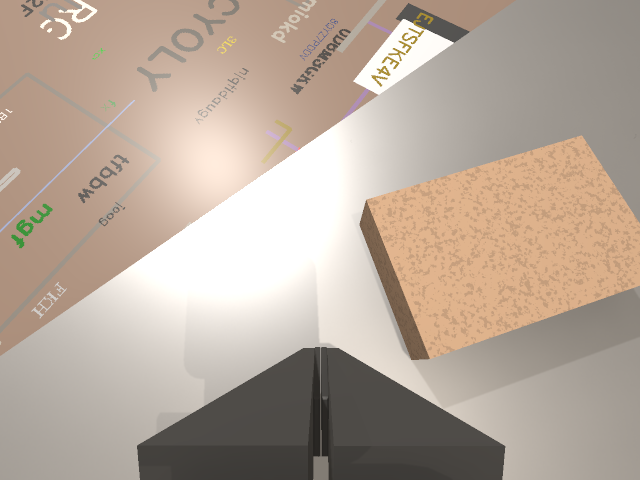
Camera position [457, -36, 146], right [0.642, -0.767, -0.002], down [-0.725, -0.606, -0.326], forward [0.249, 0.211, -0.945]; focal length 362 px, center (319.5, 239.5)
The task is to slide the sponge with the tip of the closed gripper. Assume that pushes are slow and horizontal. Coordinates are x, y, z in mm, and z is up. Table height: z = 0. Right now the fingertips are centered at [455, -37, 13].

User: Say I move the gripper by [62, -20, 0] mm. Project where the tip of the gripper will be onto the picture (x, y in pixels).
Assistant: [466, 271]

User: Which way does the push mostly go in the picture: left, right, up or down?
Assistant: right

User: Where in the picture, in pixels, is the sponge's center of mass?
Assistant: [497, 246]

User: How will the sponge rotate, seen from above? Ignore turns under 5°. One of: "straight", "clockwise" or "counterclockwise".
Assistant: straight
